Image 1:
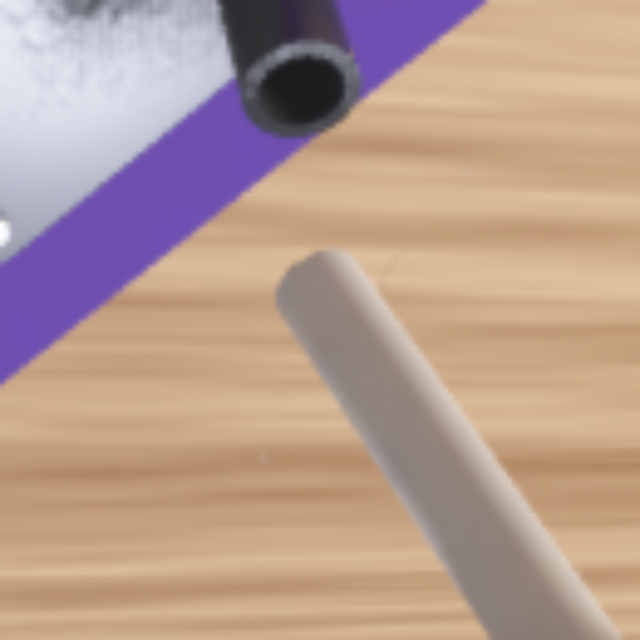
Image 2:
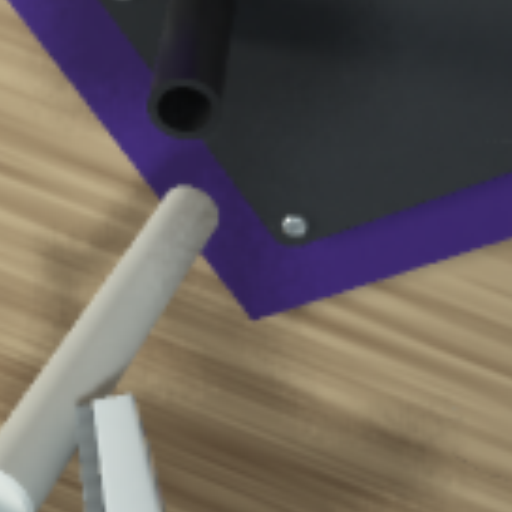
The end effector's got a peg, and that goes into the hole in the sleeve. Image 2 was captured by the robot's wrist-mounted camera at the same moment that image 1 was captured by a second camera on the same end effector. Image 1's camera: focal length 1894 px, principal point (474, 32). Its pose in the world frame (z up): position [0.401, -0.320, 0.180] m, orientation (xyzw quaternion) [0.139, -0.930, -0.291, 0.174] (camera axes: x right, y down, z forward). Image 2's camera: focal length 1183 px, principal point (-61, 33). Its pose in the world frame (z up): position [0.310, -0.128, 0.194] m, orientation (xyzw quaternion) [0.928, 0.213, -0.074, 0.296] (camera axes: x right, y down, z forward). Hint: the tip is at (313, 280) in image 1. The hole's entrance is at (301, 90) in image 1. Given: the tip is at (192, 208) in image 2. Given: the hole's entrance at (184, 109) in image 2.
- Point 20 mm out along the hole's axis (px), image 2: (170, 194)
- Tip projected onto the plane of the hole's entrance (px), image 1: (267, 103)
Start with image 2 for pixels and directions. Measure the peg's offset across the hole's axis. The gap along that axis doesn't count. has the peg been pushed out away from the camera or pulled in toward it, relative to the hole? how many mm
pulled in toward the camera, 0.9 mm
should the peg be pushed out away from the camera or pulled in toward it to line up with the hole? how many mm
pushed out away from the camera, 0.9 mm
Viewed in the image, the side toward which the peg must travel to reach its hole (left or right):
Left
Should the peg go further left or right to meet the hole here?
left
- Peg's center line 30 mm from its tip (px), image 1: (499, 556)
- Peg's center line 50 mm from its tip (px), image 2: (15, 474)
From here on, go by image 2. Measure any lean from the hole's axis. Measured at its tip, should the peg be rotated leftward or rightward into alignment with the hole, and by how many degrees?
Leftward, 16°
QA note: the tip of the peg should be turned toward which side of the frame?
Left
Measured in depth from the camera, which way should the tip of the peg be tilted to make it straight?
Toward the camera
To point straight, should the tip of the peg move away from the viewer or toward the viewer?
toward
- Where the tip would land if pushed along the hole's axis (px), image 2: (206, 108)
